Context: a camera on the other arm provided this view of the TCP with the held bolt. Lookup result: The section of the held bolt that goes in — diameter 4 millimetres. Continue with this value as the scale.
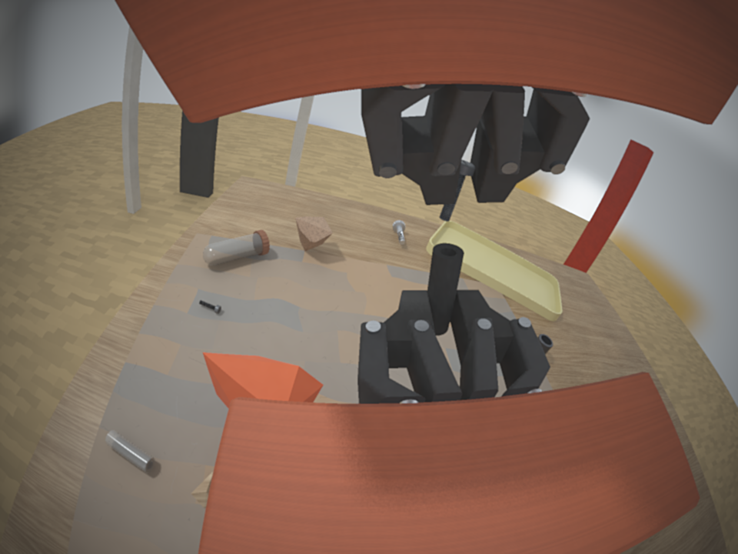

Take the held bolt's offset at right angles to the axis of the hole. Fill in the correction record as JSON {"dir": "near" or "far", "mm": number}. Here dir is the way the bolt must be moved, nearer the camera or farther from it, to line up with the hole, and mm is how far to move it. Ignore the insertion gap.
{"dir": "near", "mm": 7.1}
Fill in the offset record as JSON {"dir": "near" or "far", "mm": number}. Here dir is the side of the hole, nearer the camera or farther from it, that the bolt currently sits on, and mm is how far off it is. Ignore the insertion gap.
{"dir": "far", "mm": 7.1}
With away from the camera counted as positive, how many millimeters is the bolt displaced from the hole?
7.1 mm
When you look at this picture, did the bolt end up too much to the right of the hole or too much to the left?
left
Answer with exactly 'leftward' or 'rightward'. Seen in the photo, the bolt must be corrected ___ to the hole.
rightward
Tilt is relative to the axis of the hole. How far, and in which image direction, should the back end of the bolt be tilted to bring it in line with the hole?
12.5° to the left
